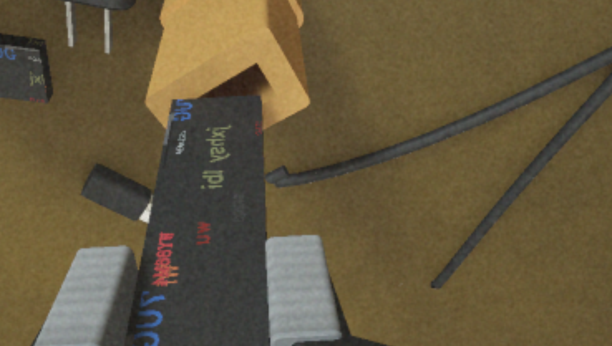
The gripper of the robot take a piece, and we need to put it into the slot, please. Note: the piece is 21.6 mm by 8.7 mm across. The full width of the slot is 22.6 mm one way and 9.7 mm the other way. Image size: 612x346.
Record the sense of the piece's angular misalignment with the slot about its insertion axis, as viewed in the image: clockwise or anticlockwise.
clockwise
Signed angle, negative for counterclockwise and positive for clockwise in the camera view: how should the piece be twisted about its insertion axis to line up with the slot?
-28°
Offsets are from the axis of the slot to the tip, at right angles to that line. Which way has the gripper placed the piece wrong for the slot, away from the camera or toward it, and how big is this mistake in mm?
Away from the camera, 2 mm.
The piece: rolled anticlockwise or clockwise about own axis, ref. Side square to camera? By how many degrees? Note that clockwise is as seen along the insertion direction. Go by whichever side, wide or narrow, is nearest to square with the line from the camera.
10° anticlockwise
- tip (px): (218, 113)
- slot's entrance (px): (227, 102)
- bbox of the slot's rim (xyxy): [178, 62, 277, 137]
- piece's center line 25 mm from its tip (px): (214, 174)
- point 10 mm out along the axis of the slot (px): (226, 124)
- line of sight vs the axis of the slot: 29°
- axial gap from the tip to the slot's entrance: 1 mm
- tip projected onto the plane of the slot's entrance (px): (218, 110)
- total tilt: 0°
